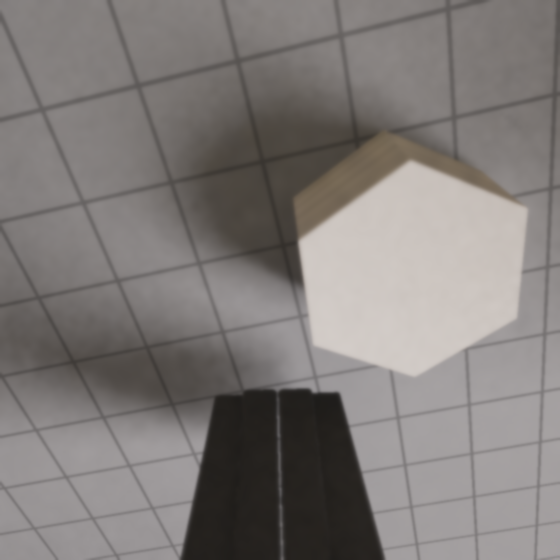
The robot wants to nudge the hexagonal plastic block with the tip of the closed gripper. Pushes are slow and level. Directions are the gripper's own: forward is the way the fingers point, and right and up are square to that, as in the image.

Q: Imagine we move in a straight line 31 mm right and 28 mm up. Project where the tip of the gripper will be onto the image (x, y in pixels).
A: [461, 302]

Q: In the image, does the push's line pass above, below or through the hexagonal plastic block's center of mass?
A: Below it

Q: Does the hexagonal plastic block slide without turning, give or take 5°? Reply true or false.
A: false

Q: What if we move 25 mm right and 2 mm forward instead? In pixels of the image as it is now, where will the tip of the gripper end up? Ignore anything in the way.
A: [408, 420]

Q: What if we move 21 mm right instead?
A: [387, 428]
